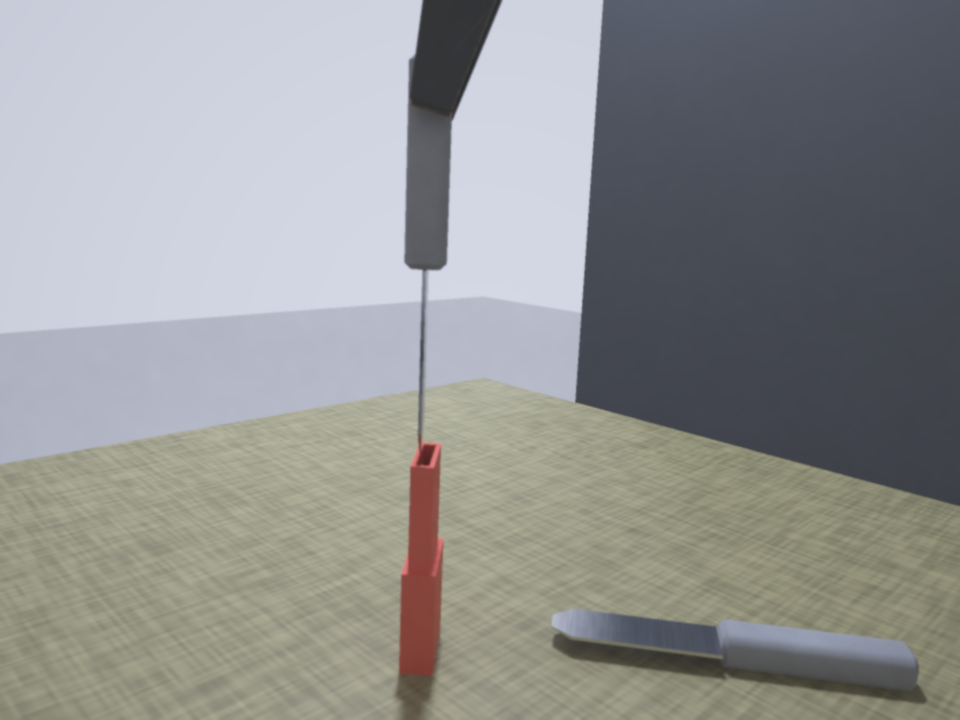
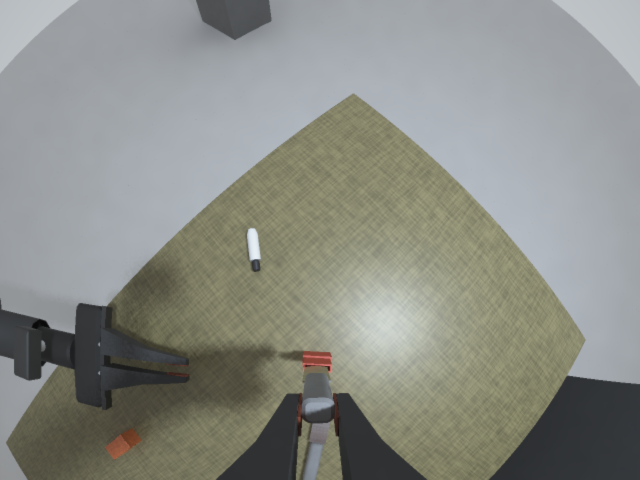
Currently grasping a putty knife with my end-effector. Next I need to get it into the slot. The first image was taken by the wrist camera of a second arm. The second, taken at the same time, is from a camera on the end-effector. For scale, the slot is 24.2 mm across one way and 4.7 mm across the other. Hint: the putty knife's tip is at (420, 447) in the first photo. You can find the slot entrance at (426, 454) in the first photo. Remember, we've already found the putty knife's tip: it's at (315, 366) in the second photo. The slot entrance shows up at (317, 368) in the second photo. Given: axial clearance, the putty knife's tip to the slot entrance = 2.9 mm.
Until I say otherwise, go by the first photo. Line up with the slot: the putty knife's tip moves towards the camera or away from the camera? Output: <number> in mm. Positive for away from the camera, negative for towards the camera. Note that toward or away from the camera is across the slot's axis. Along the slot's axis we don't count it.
+1.4

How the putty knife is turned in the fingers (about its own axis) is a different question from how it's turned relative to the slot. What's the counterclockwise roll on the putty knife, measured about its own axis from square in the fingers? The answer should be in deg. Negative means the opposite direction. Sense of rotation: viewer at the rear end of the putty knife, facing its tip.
0

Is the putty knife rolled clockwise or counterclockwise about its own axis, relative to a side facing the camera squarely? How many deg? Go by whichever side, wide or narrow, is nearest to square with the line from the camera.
Clockwise, 3°

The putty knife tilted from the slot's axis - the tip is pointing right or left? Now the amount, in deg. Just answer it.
0°
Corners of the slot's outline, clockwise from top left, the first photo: (423, 443), (436, 444), (429, 465), (415, 464)
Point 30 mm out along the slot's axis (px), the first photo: (428, 373)
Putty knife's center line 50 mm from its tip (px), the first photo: (424, 309)
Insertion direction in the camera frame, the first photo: [-0.04, 0.98, 0.20]
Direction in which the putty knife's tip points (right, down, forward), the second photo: [-0.02, 0.25, 0.97]
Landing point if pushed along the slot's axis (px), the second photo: (315, 365)
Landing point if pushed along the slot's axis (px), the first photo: (420, 455)
